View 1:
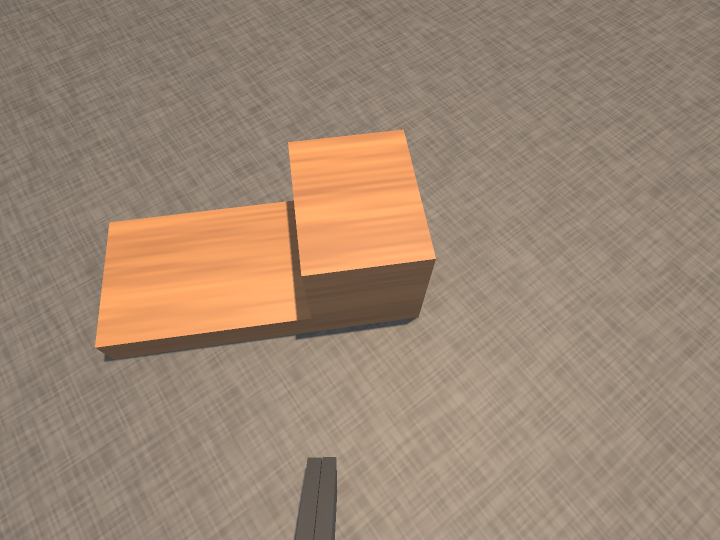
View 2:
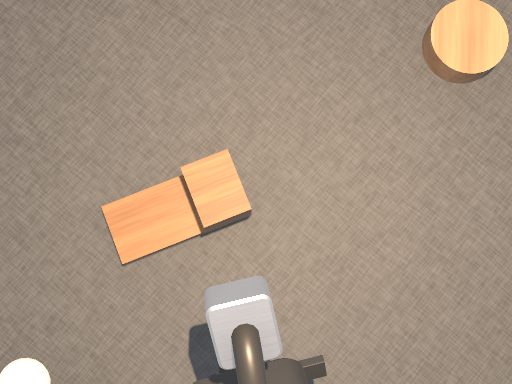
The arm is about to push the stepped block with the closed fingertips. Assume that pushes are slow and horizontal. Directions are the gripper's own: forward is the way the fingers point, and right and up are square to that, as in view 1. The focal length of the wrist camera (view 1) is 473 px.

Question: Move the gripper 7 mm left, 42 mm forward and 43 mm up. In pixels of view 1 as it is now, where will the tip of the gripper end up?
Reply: (307, 277)

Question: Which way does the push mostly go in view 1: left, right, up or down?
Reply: up

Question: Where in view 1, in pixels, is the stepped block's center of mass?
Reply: (303, 249)

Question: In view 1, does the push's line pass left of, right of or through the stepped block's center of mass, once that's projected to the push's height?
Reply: Through it

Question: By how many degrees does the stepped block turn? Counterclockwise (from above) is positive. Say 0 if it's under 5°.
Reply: 0
